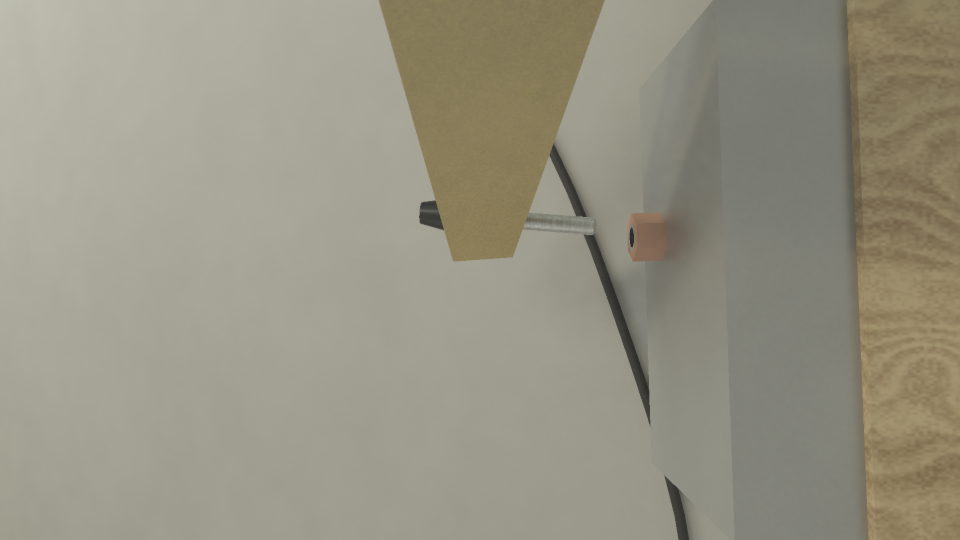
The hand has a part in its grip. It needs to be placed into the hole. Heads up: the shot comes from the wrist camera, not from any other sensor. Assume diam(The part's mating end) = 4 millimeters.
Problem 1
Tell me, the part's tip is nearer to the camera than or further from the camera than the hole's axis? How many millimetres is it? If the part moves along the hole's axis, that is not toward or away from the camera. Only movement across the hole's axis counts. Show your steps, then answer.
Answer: Leading end at [595, 226], hole at [631, 237]
Gap along the axis ≈ 7.1 mm
Pushed straight in, it lands at [627, 225]
Its miss has a component of 4.6 px further from the camera
Scale that way ≈ 0.97 px/mm
Offset = 4.6 / 0.97 = 4.7 mm
=> further, 4.7 mm
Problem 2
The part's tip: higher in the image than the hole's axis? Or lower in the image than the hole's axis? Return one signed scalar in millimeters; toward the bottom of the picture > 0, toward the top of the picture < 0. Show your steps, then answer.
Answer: Leading end at [595, 226], hole at [631, 237]
Gap along the axis ≈ 7.1 mm
Pushed straight in, it lands at [627, 225]
Its miss has a component of 11.7 px toward the top of the picture
Scale that way ≈ 4.47 px/mm
Offset = 11.7 / 4.47 = 2.6 mm
=> -2.6
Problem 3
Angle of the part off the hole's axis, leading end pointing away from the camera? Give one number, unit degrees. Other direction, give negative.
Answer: -6
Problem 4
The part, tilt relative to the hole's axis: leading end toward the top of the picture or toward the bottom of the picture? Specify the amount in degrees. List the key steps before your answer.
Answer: Leading end at [595, 226]
30 mm back along its center line: [465, 216]
If it were straight, that would be at [463, 230]
The difference has a component of 14.0 px toward the top of the picture
At about 4.38 px/mm, that's 14.0 / 4.38 = 3.2 mm
Its tail end leans asin(3.2 / 30) = 6° that way, so its leading end points toward the bottom of the picture
=> down, 6°
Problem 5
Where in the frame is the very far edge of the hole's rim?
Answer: [629, 237]
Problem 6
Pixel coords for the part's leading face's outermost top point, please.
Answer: [596, 220]
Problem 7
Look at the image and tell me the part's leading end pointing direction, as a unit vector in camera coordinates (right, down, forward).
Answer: [0.99, 0.08, -0.09]
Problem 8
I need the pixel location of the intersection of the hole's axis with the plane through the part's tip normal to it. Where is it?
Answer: [599, 238]
